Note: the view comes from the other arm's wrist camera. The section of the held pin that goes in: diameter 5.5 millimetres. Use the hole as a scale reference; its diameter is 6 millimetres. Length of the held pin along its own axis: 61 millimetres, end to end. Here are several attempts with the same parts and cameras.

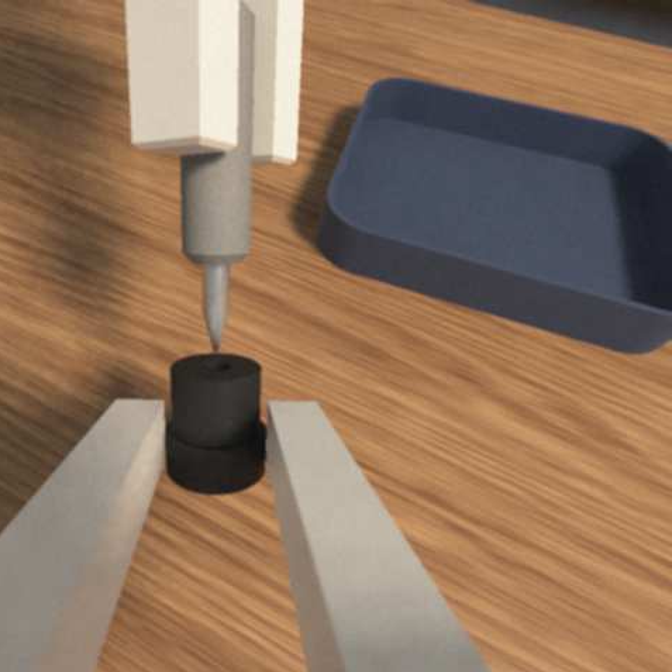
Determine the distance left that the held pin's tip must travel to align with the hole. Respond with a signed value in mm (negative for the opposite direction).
0.0
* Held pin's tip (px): [215, 351]
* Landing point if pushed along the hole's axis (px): [215, 365]
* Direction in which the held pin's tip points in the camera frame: [0.00, 0.96, 0.27]

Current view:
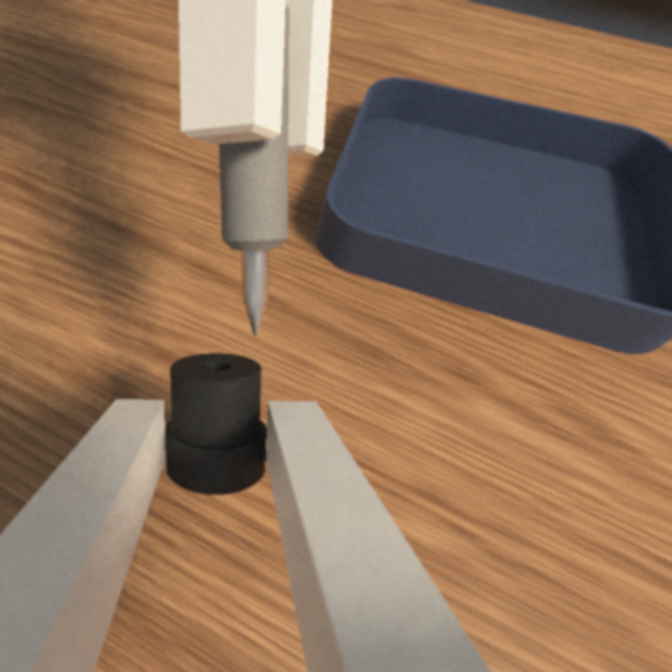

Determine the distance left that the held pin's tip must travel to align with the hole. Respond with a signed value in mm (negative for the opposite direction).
8.3
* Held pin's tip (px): [255, 335]
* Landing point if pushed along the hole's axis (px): [254, 358]
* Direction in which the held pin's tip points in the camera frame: [0.03, 0.96, 0.28]

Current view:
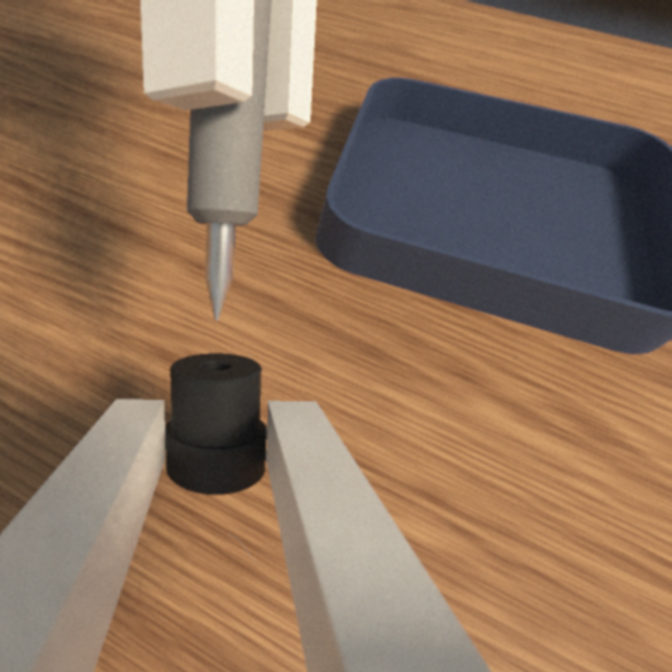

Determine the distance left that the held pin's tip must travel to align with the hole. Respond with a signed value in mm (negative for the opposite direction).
0.1
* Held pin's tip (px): [216, 319]
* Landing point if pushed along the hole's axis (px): [216, 369]
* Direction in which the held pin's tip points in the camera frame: [-0.05, 0.98, 0.21]

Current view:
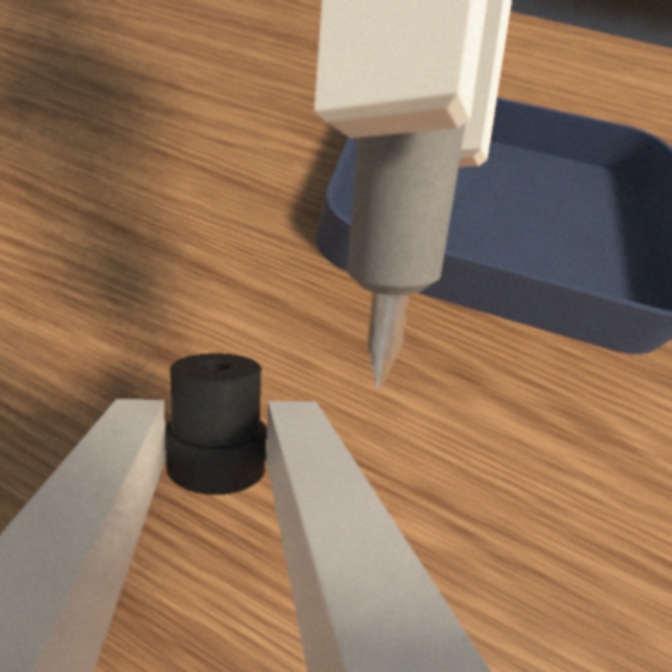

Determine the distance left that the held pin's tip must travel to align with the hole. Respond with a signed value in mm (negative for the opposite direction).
30.5
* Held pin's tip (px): [379, 387]
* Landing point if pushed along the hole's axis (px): [378, 397]
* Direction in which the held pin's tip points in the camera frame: [0.05, 0.90, 0.44]

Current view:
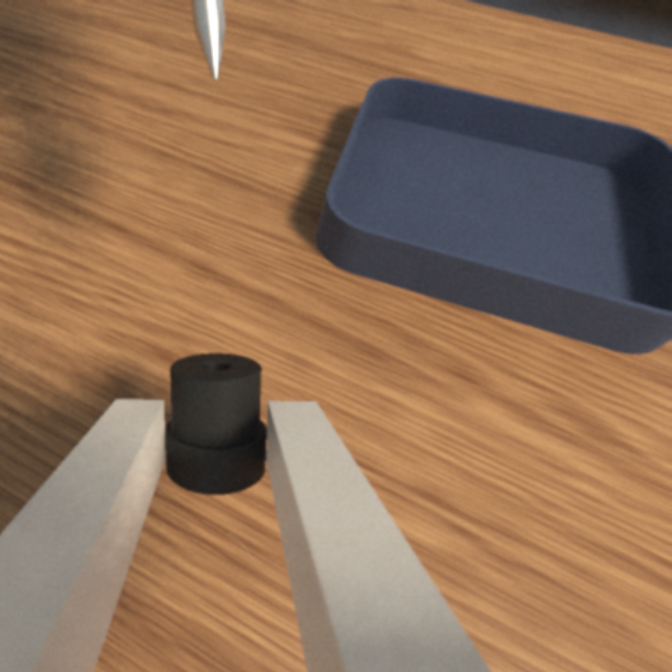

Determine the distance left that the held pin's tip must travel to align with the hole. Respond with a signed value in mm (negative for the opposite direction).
0.0
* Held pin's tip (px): [215, 79]
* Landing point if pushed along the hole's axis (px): [215, 365]
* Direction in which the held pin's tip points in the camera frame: [0.12, 0.98, 0.16]

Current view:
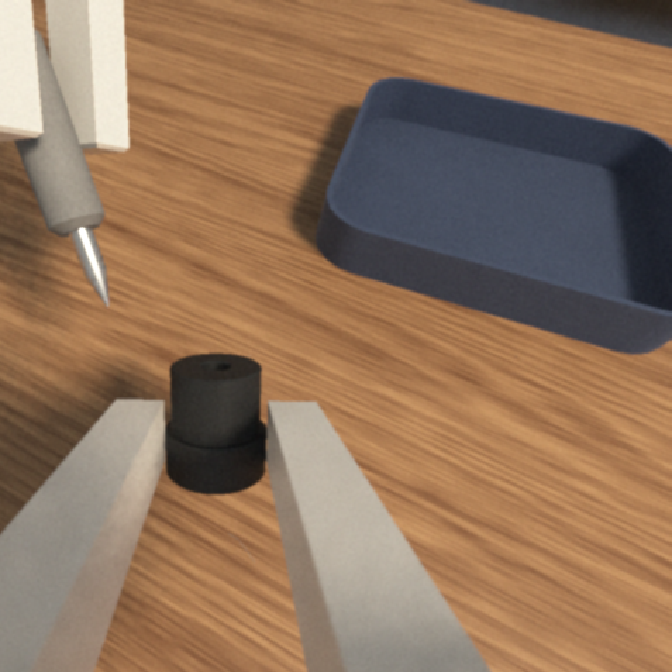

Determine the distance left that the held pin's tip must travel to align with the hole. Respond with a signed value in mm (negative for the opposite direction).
-23.3
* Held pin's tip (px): [108, 306]
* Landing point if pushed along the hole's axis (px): [110, 343]
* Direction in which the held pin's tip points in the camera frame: [0.31, 0.94, 0.17]

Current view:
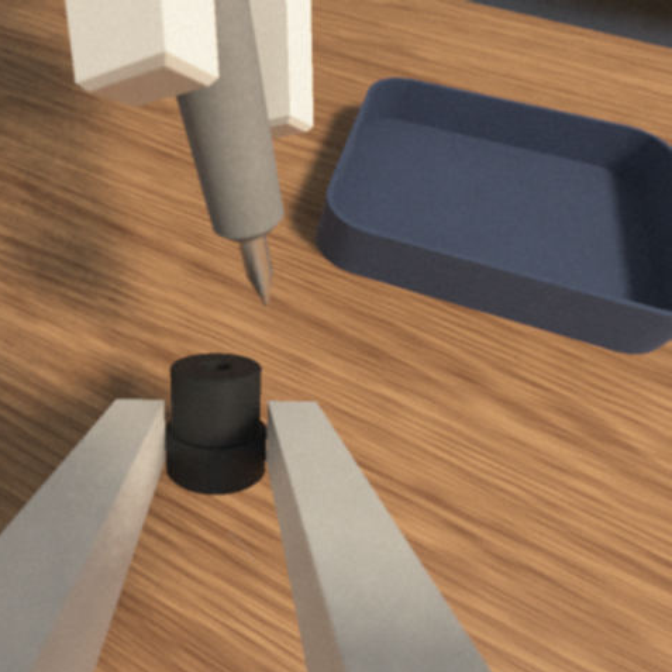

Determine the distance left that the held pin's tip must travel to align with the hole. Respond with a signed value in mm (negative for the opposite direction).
10.4
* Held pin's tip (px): [266, 305]
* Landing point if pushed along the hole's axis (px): [264, 358]
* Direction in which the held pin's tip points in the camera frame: [0.24, 0.72, 0.65]

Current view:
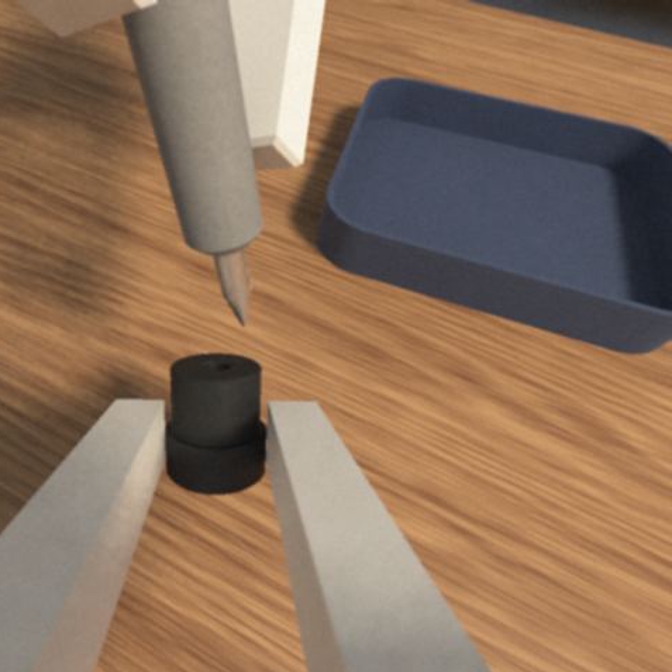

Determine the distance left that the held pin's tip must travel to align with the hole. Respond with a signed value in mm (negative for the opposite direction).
5.6
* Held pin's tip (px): [243, 325]
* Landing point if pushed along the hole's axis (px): [243, 372]
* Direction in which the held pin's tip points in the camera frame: [0.20, 0.74, 0.64]
